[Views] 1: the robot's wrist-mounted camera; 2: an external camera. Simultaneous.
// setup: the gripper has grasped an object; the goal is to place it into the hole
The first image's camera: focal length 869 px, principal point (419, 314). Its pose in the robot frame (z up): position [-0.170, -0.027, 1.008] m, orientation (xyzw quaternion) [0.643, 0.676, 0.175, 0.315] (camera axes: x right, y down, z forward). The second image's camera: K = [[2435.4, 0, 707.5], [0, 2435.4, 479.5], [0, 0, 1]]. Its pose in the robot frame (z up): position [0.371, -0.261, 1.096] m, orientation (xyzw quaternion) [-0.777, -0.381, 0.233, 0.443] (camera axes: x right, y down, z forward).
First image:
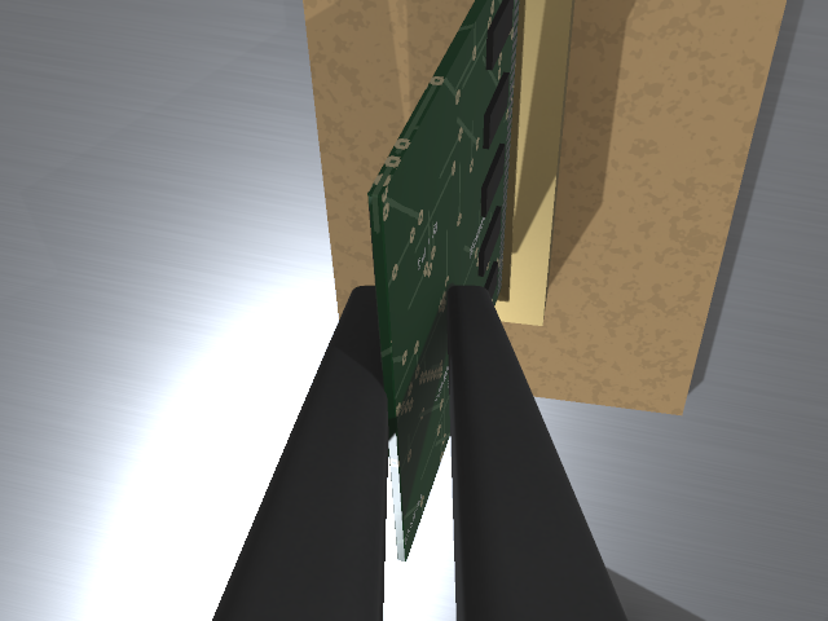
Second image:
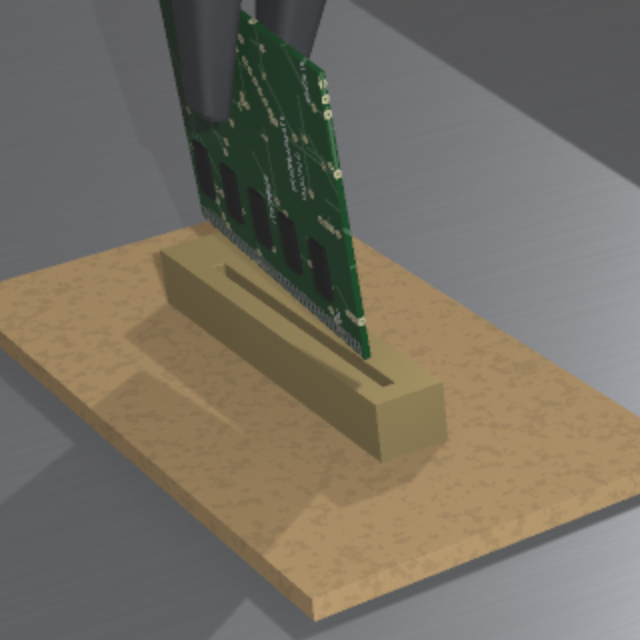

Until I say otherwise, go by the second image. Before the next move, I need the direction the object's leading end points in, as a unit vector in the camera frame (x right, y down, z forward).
[0.05, 0.79, 0.61]

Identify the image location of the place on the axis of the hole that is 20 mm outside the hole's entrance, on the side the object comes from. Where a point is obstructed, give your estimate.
(289, 240)

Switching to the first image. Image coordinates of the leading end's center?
(506, 139)

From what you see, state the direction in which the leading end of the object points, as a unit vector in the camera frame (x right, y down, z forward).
[0.29, -0.69, 0.66]

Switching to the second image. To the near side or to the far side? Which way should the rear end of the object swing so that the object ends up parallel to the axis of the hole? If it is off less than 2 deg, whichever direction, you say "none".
far side

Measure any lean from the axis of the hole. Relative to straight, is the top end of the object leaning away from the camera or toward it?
It leans 7 degrees toward the camera.

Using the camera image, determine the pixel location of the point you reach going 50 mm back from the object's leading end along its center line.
(246, 86)

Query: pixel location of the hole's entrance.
(299, 321)

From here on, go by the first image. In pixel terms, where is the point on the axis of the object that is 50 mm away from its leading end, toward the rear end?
(431, 323)

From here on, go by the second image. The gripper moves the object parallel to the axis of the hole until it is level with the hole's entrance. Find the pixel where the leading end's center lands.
(286, 312)

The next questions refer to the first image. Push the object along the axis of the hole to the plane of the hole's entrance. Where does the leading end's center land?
(511, 121)

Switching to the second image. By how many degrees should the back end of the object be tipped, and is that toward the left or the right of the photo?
3°, toward the right.

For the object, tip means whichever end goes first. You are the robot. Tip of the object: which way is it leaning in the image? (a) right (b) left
a

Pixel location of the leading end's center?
(283, 284)

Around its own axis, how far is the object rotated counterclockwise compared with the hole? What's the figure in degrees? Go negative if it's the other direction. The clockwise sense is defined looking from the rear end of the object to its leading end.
-1

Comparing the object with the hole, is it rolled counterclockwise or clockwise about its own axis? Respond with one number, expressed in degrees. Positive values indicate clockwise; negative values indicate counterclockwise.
1

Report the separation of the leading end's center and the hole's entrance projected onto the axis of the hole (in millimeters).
7 mm

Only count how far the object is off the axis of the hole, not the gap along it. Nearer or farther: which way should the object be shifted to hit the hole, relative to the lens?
Nearer

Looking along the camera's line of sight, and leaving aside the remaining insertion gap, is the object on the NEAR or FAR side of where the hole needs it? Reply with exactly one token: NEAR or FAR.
FAR

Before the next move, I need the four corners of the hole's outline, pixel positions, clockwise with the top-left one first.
(214, 267), (225, 264), (393, 381), (381, 385)

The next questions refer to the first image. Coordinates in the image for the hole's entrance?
(509, 148)

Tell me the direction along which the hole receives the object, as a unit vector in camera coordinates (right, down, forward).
[0.20, -0.64, 0.74]

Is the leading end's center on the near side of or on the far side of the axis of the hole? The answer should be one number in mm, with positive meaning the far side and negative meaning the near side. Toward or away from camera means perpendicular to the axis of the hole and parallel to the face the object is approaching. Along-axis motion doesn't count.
-6

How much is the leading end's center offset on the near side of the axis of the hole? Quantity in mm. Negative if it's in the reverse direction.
6
